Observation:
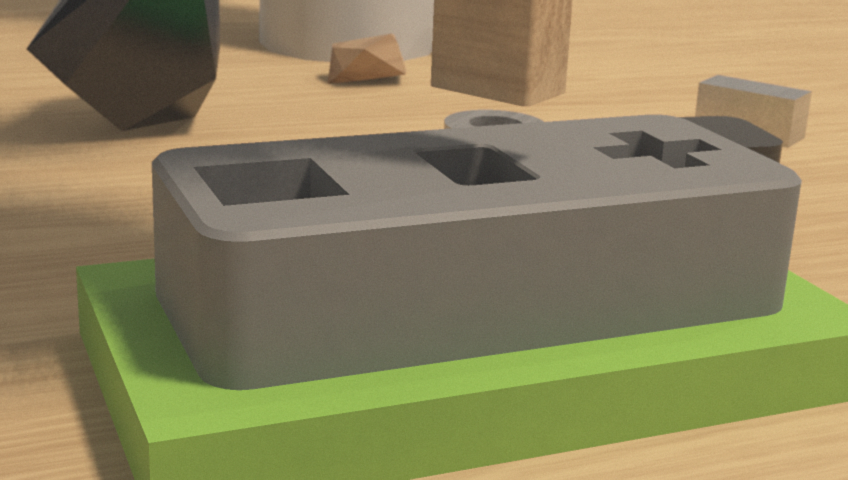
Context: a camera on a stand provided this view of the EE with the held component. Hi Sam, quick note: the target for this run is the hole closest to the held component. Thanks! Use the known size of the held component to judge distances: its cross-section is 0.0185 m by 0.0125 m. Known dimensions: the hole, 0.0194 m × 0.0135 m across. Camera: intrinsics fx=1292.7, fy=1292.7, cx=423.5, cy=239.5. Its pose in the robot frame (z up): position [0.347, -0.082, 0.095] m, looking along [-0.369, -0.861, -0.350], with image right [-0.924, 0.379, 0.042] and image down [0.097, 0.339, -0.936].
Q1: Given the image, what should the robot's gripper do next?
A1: Twist the held component 32 degrees clockwise, as seen from its rear end. Move the held component 2.8 mm left and 4.1 mm towards the camera. Then guide it straight in.
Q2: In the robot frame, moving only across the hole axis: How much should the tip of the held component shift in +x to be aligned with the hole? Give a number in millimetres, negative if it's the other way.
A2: +4.3
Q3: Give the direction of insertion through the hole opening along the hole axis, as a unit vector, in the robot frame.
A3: [0.00, 0.00, -1.00]
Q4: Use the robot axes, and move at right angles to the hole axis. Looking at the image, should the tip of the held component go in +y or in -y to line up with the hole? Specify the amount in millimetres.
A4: 2.4 mm +y
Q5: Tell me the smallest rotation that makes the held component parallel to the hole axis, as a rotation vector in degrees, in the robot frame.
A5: [1, -1, 0]
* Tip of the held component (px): (497, 89)
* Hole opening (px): (475, 163)
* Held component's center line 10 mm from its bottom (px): (501, 26)
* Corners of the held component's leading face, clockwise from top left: (427, 85), (471, 72), (568, 92), (526, 107)
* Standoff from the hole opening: 11.3 mm
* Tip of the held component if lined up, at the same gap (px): (479, 94)
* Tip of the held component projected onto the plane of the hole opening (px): (493, 157)
